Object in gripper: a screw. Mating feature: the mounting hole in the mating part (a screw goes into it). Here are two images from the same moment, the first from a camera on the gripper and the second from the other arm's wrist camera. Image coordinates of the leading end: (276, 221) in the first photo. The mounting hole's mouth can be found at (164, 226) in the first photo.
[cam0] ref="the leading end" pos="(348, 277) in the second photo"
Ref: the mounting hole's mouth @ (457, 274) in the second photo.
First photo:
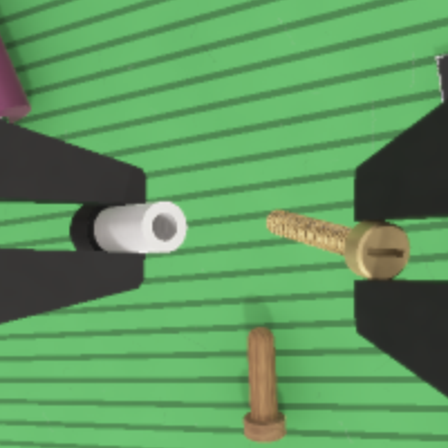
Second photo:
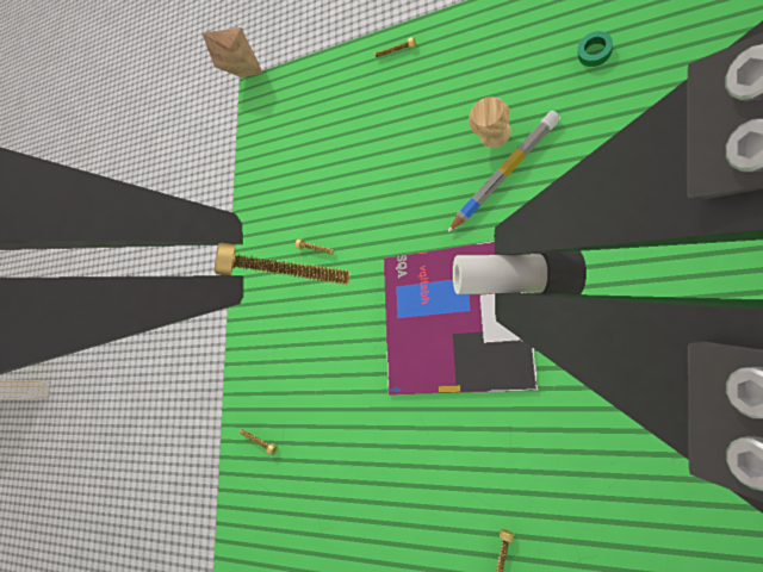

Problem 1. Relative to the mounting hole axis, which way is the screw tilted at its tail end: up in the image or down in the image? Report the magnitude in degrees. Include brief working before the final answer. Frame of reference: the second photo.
Leading end at (348, 277)
30 mm back along its center line: (223, 259)
If it were straight, that would be at (226, 280)
The difference has a component of 20.5 px up in the image
At about 4.15 px/mm, that's 20.5 / 4.15 = 4.9 mm
Its tail end leans asin(4.9 / 30) = 9° that way, so its leading end points down in the image
=> up, 9 degrees

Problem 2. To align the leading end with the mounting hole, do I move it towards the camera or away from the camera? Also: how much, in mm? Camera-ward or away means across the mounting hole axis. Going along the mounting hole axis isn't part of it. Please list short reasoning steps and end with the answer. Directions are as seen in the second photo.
The second photo: leading end at (348, 277), mounting hole at (457, 274)
The first photo: leading end at (276, 221), mounting hole at (164, 226)
Let g be the gap along the axis, d the offset away from the second photo's camera, and s the offset downward in the second photo
s ≈ 0.3 mm
In the second photo it looks 26.9 mm out along the axis: 0.98 g + 0.22 d = 26.9
In the first photo it looks 17.8 mm out along the axis: 0.5 g + 0.86 d + 0.08 s = 17.8
Solving: g = 26.2 mm, d = 5.4 mm
=> towards, 5.4 mm

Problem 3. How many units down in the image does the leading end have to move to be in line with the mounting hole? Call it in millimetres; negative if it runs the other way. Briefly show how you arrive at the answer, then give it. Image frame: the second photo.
Leading end at (348, 277), mounting hole at (457, 274)
Gap along the axis ≈ 26.3 mm
Pushed straight in, it lands at (452, 276)
Its miss has a component of 1.1 px down in the image
Scale that way ≈ 4.02 px/mm
Offset = 1.1 / 4.02 = 0.3 mm
=> -0.3

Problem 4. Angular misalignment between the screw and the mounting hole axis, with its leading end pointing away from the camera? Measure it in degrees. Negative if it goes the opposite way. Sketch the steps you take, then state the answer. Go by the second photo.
If it were straight, the screw would be seen about 90° from end-on
It's seen about 80° from end-on
Its tail end leans 90 - 80 = 10° towards the camera, so its leading end points away from the camera
=> 10

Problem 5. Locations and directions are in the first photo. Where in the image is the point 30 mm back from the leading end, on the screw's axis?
(378, 250)

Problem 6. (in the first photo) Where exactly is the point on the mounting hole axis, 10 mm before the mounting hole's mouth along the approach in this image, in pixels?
(193, 225)

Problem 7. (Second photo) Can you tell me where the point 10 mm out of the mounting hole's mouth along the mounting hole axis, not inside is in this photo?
(416, 275)

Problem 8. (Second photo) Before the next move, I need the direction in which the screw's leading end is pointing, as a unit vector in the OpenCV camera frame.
[0.96, 0.14, 0.25]

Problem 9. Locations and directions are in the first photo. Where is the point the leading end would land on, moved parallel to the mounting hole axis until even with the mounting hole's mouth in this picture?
(190, 226)

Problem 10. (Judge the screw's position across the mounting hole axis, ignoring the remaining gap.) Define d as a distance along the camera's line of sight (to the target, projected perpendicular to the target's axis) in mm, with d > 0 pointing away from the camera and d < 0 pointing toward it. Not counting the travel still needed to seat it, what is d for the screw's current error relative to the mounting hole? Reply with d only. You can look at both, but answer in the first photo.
5.5

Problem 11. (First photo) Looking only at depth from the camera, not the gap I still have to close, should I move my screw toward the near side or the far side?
Toward the near side.

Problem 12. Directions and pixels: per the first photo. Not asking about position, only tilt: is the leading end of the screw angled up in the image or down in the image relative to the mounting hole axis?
up

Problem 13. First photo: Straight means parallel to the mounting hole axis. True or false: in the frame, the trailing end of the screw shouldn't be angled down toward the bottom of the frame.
True
